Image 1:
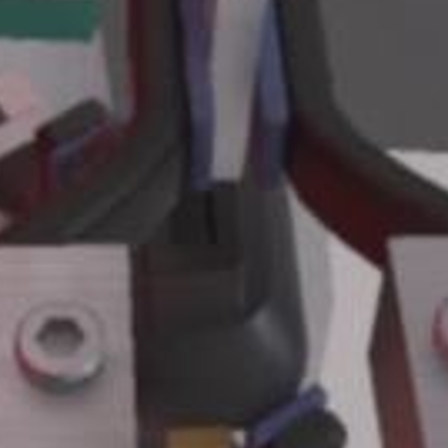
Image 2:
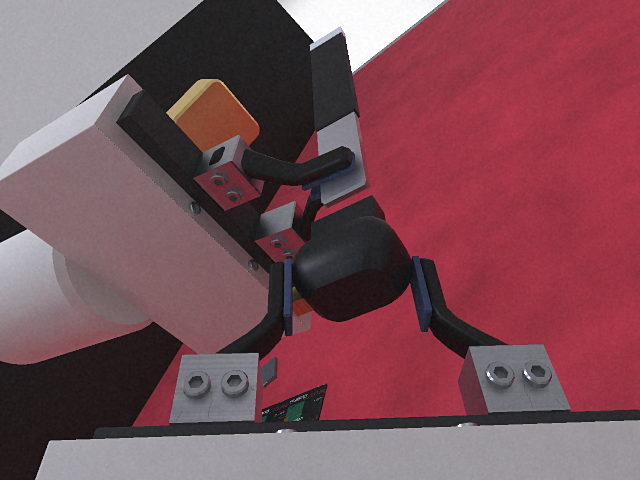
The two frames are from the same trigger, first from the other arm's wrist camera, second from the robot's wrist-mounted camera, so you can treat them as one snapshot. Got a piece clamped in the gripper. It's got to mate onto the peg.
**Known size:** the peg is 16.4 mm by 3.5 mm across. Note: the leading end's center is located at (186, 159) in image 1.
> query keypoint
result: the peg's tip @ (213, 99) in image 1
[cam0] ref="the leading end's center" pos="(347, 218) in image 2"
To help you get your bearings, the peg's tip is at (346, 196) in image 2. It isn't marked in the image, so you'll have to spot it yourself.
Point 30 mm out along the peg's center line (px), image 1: (196, 253)
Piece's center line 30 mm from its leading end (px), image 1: (185, 302)
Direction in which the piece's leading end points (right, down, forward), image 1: [-0.02, -0.64, -0.77]
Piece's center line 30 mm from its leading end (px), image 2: (353, 288)
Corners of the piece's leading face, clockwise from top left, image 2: (310, 222), (372, 194), (385, 213), (324, 241)
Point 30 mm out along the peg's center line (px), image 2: (354, 263)
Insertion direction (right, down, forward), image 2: [-0.04, -0.67, 0.74]
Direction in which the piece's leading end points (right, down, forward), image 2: [-0.01, -0.65, 0.76]
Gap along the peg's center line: 8.0 mm
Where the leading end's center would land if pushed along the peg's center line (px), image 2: (345, 202)
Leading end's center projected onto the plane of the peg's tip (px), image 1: (190, 113)
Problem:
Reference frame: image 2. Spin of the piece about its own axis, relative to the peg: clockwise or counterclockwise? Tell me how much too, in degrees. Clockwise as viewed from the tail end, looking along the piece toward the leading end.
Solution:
Clockwise, 1°
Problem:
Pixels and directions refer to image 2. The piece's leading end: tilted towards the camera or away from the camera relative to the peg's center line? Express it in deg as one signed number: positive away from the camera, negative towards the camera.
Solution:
+2
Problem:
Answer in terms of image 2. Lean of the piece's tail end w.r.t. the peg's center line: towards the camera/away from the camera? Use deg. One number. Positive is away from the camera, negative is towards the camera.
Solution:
-2
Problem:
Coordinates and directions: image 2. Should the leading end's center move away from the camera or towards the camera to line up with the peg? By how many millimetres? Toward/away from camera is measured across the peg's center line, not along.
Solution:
Towards, 2.4 mm
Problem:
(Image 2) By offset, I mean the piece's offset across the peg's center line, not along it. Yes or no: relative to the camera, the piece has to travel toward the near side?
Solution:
Yes
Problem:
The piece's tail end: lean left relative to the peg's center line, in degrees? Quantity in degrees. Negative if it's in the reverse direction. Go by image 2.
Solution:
+1
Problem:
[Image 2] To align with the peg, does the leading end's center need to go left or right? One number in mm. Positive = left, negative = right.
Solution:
-0.4
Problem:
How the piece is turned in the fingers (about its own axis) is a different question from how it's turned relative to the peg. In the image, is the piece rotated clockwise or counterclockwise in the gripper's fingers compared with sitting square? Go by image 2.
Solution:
counterclockwise
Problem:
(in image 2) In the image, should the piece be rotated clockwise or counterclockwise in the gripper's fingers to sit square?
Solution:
clockwise
